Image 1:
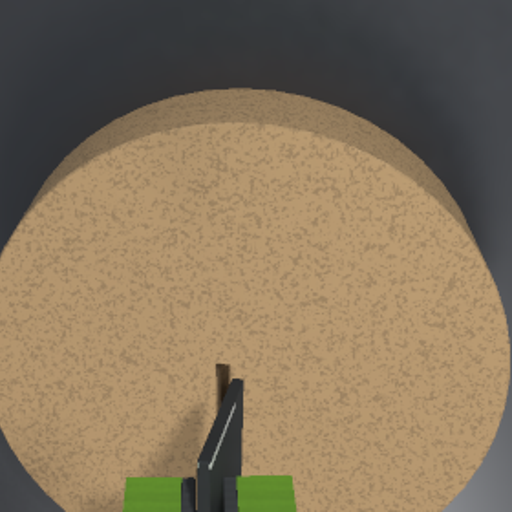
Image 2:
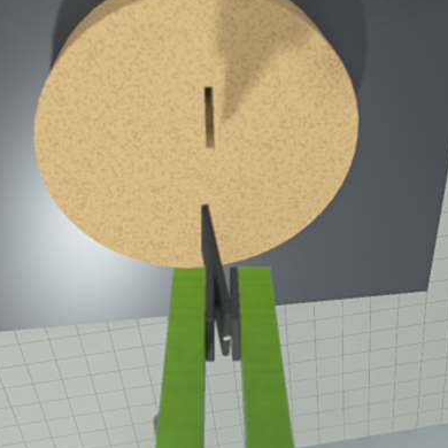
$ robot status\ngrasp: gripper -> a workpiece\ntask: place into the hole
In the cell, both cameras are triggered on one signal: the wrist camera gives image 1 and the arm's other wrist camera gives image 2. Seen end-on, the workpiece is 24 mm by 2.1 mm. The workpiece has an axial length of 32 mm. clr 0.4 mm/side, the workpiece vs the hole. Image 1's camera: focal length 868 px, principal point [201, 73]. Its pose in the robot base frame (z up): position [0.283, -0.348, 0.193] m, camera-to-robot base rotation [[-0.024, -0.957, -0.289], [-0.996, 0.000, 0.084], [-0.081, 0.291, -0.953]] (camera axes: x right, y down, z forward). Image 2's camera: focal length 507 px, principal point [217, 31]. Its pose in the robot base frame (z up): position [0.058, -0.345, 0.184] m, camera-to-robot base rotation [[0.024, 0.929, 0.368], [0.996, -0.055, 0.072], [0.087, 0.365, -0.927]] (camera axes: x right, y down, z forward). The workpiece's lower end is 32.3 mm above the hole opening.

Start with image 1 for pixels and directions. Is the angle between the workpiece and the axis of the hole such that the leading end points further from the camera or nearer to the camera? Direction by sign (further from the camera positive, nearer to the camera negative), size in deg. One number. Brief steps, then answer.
If it were straight, the workpiece would be seen about 40° from end-on
It's seen about 27° from end-on
Its back end leans 40 - 27 = 13° nearer to the camera, so its leading end points further from the camera
Answer: 13

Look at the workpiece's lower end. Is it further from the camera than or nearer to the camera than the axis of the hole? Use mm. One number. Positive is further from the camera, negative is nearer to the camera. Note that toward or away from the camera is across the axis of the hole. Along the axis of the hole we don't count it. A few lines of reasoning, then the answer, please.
Image 1: leading end at [236, 442], hole at [223, 412]
Image 2: leading end at [204, 227], hole at [209, 118]
Let g be the gap along the axis, d the offset away from image 1's camera, and s the offset to the right in image 1
s ≈ 3.1 mm
In image 1 it looks 4.9 mm out along the axis: 0.62 g + 0.78 d - 0.01 s = 4.9
In image 2 it looks 32.7 mm out along the axis: 0.52 g - 0.84 d - 0.14 s = 32.7
Solving: g = 32.4 mm, d = -19.4 mm
Answer: -19.4

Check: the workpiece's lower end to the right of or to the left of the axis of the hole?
Right

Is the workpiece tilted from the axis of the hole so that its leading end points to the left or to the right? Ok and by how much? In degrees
Right, 8°
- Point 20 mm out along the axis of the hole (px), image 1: [218, 477]
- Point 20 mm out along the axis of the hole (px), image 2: [214, 151]
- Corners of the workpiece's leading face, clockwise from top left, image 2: [201, 204], [208, 203], [207, 248], [200, 249]
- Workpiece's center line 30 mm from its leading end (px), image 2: [225, 328]
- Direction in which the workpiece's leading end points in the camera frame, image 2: [-0.21, -0.58, 0.79]
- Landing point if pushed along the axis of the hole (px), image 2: [198, 164]
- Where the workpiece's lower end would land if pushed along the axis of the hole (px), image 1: [243, 339]

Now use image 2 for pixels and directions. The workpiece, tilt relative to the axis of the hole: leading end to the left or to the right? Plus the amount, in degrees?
Left, 6°

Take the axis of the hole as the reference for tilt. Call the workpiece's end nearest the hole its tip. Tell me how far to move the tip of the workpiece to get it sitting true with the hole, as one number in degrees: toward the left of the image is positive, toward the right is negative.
-6°

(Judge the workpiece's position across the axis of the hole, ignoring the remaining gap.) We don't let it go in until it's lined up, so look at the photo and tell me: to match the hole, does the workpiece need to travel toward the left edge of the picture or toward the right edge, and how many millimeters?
Toward the right edge, 5.8 mm

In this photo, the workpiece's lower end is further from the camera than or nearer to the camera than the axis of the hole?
Further

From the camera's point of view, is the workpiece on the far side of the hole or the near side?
The far side
